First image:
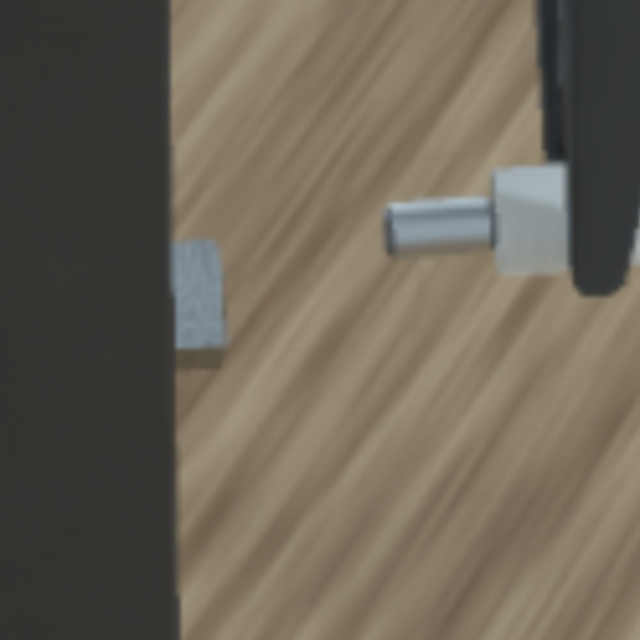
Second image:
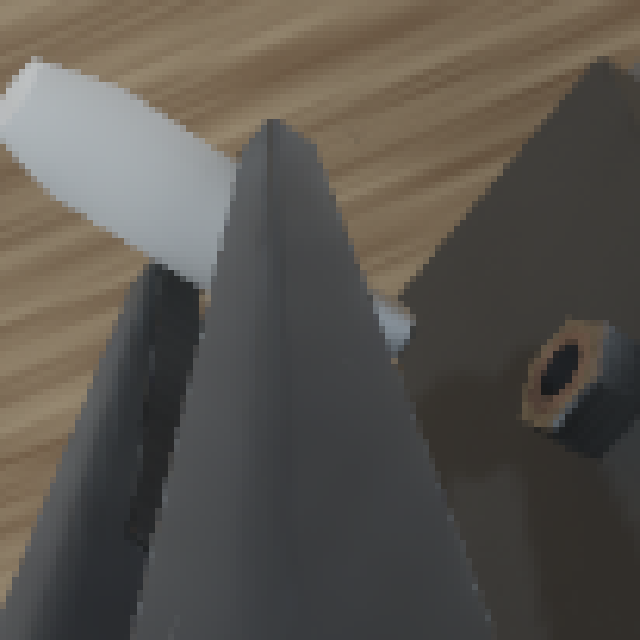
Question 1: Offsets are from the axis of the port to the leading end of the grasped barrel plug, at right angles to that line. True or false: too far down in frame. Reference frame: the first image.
False

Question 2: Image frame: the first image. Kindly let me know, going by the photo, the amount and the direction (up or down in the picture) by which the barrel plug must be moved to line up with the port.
Down, 5.7 mm

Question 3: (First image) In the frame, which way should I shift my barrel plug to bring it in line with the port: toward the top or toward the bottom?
bottom
